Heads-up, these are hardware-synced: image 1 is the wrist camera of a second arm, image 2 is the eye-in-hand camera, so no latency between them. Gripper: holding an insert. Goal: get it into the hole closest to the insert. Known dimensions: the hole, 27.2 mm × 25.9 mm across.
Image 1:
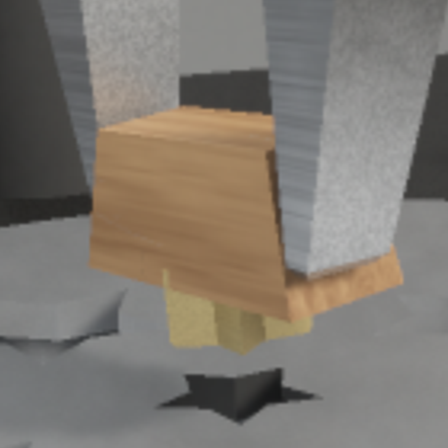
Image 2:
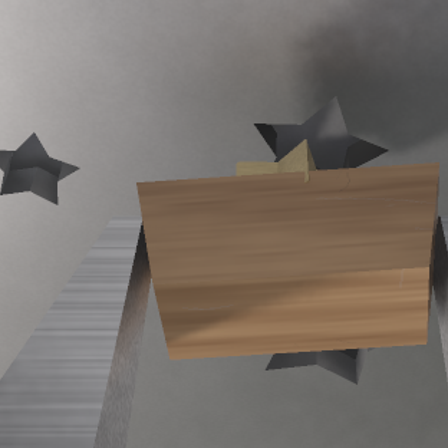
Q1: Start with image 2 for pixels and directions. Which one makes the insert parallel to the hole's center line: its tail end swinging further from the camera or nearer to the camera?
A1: Further
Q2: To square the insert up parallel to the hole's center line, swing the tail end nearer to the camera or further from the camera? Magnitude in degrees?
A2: Further, 2 degrees
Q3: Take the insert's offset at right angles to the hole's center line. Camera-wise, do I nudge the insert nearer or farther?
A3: farther
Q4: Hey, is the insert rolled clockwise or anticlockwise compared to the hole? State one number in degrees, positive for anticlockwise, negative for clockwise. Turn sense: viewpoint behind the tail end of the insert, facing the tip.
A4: 0
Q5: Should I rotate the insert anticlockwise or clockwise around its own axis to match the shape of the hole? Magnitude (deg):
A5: 0 degrees
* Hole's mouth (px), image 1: (236, 393)
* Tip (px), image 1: (240, 333)
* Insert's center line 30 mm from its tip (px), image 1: (221, 144)
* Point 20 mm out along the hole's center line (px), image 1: (230, 275)
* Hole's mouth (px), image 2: (316, 154)
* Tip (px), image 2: (290, 186)
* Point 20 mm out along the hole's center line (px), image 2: (318, 224)
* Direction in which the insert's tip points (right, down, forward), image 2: [-0.02, -0.61, 0.79]
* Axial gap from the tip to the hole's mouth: 12.0 mm
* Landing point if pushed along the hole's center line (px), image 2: (290, 146)
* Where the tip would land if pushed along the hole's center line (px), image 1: (243, 404)
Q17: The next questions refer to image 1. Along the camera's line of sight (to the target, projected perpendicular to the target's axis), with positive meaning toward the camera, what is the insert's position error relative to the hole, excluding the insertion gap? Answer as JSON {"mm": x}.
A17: {"mm": 5.4}
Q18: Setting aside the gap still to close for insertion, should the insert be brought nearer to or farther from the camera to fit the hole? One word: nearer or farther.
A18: farther
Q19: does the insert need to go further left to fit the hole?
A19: yes
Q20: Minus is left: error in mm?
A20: 1.1 mm
